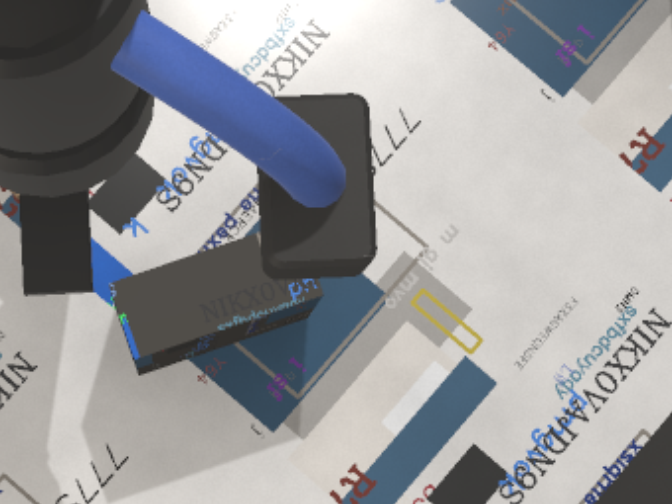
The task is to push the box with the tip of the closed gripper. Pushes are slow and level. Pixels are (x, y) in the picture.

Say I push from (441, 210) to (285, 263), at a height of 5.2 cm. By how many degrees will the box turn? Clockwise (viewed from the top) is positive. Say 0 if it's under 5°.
0
